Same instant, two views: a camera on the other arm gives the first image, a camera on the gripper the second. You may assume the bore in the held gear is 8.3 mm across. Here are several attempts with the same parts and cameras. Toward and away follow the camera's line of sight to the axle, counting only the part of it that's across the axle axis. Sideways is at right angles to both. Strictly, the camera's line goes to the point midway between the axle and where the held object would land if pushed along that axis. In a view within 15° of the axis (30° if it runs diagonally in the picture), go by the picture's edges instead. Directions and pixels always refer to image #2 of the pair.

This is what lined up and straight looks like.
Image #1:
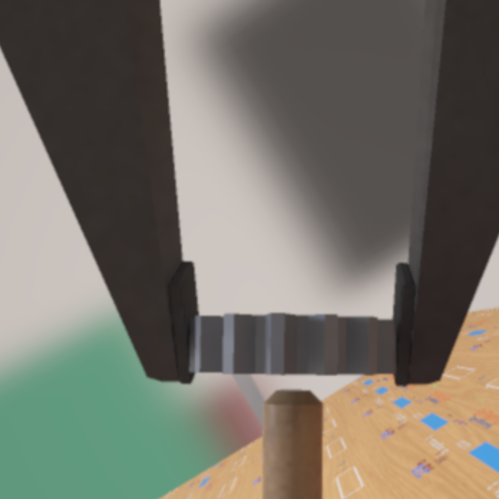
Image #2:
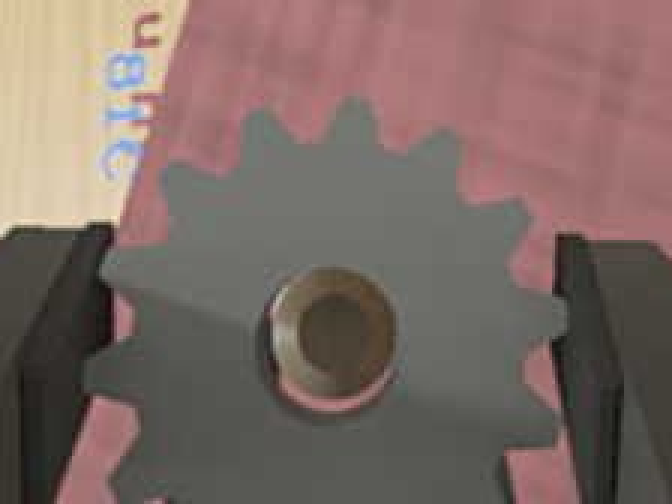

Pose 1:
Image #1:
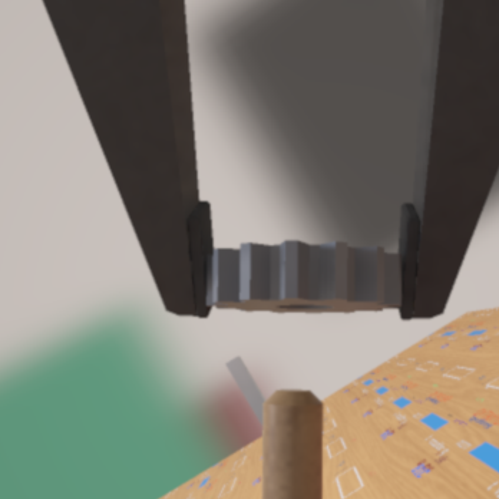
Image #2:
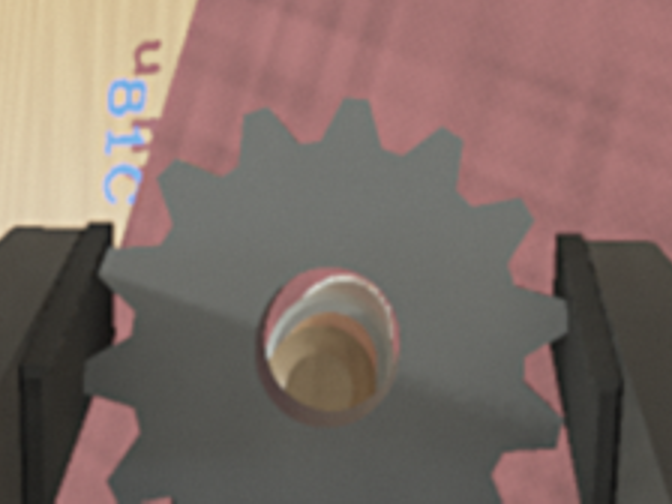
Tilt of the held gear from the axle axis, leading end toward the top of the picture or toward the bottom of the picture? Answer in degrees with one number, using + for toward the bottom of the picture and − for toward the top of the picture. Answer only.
0
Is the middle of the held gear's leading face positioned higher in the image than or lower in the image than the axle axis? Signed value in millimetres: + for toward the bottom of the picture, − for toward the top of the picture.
-4.2

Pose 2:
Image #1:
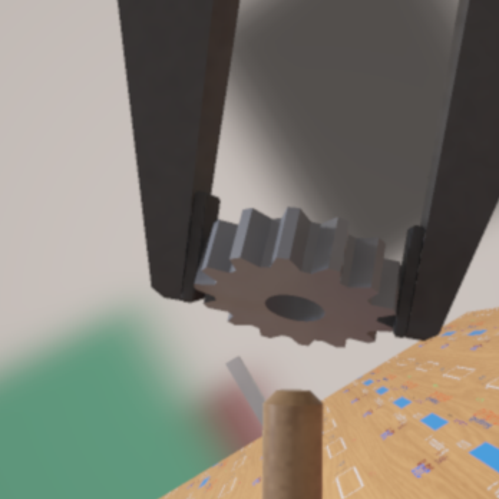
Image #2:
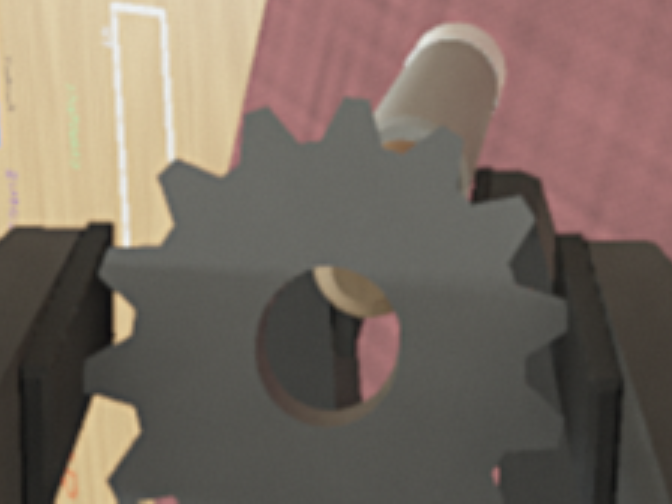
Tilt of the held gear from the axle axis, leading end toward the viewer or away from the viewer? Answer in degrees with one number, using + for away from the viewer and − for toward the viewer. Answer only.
21
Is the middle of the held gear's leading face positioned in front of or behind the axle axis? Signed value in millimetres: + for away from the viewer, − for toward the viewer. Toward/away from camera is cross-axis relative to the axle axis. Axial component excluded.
0.0
